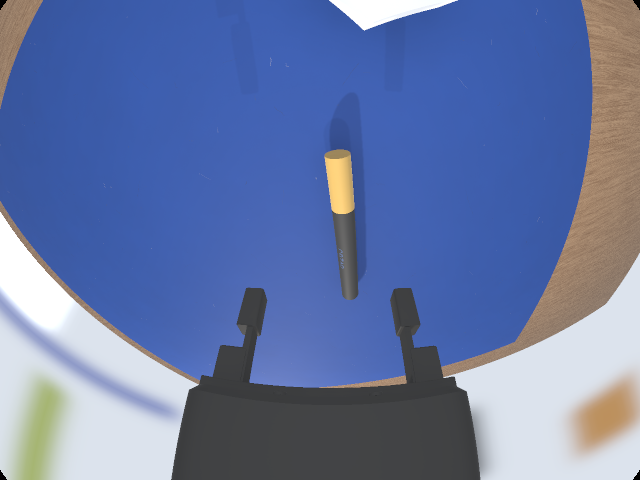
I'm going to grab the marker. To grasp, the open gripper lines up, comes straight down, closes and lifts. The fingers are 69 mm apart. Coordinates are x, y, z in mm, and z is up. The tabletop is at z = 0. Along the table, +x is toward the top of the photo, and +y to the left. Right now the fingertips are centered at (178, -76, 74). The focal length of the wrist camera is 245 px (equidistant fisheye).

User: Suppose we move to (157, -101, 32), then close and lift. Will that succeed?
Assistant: No.

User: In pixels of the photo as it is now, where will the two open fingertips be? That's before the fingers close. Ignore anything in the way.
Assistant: (314, 267) and (407, 266)

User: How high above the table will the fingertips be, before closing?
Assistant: 32 mm

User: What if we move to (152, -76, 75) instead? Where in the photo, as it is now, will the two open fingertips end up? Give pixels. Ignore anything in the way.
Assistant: (272, 320) and (382, 320)

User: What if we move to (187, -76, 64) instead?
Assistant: (266, 271) and (391, 271)

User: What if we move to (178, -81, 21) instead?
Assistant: (287, 233) and (385, 233)

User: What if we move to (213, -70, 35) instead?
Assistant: (260, 202) and (380, 202)
